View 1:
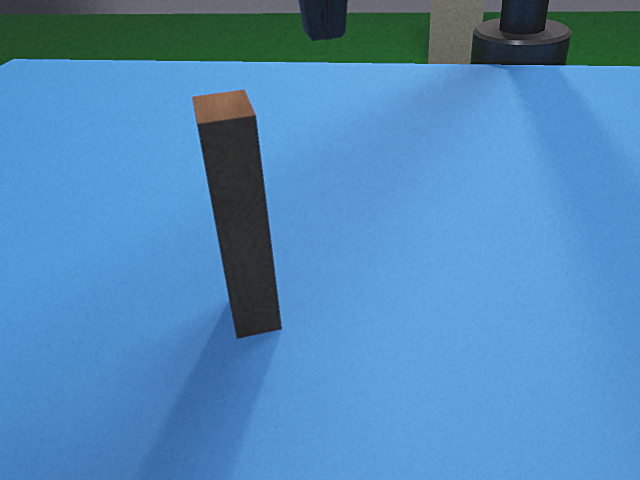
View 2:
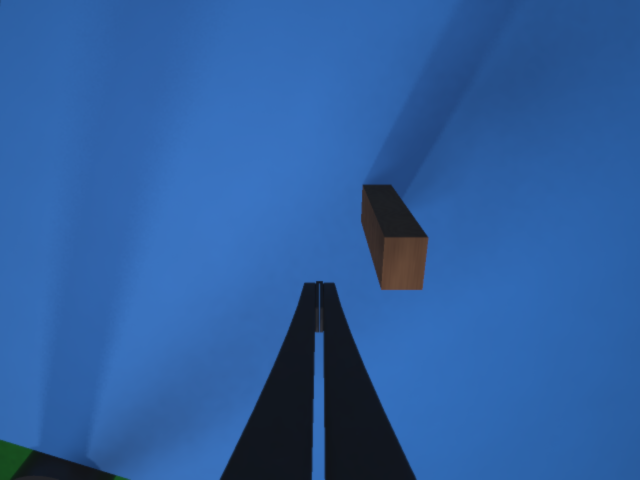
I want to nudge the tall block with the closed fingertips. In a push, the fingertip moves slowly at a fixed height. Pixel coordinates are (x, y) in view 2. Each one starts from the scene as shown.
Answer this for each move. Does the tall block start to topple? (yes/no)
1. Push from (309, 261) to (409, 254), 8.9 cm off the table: yes
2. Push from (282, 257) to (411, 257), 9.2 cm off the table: yes
